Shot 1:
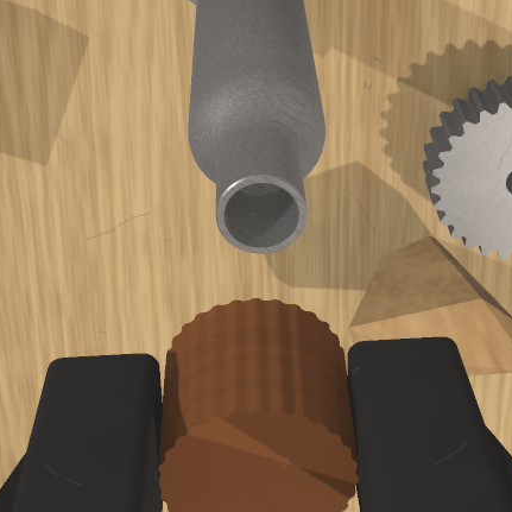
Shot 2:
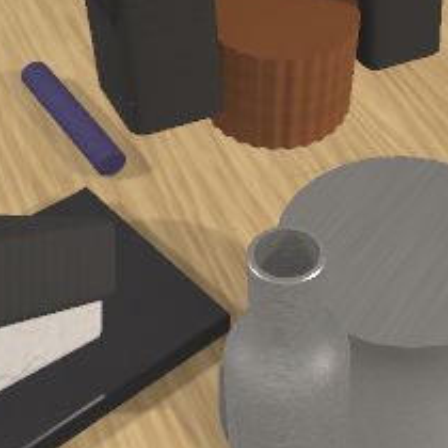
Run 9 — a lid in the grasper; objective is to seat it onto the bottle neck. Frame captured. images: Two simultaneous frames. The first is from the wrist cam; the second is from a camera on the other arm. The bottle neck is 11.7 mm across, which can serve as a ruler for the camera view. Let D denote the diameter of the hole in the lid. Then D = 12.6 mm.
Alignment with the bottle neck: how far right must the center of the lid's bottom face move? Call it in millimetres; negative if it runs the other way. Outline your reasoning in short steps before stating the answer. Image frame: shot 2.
Leading end at (276, 96), bottle neck at (287, 253)
Gap along the axis ≈ 29.2 mm
Pushed straight on, it lands at (278, 256)
Its miss has a component of 9.1 px left
Scale that way ≈ 7.02 px/mm
Offset = 9.1 / 7.02 = 1.3 mm
Answer: 1.3

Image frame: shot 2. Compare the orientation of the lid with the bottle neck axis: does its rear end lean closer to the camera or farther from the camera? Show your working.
If it were straight, the lid would be seen about 52° from end-on
It's seen about 46° from end-on
Its rear end leans 52 - 46 = 6° closer to the camera, so its leading end points farther from the camera
Answer: closer

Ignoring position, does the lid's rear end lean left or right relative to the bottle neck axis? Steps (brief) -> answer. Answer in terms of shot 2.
Leading end at (276, 96)
10 mm back along its center line: (279, 35)
If it were straight, that would be at (275, 30)
The difference has a component of 3.5 px right
At about 8.52 px/mm, that's 3.5 / 8.52 = 0.4 mm
Its rear end leans asin(0.4 / 10) = 2° that way, so its leading end points left
Answer: right

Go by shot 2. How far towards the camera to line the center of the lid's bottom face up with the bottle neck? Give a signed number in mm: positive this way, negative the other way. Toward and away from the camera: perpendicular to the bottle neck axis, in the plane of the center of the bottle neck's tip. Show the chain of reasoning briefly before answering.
Shot 2: leading end at (276, 96), bottle neck at (287, 253)
Shot 1: leading end at (255, 366), bottle neck at (261, 215)
Let g be the gap along the axis, d the offset away from shot 2's camera, and s the offset to the right in shot 2
s ≈ -1.3 mm
In shot 2 it looks 19.6 mm out along the axis: 0.69 g + 0.73 d = 19.6
In shot 1 it looks 15.3 mm out along the axis: 0.52 g - 0.77 d + 0.37 s = 15.3
Solving: g = 29.2 mm, d = -0.8 mm
Answer: -0.8
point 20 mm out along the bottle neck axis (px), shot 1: (266, 311)
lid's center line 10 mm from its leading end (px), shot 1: (257, 443)
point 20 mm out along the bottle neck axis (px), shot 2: (286, 148)
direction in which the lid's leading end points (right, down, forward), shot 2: [-0.15, 0.70, 0.70]
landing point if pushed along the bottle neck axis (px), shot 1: (250, 216)
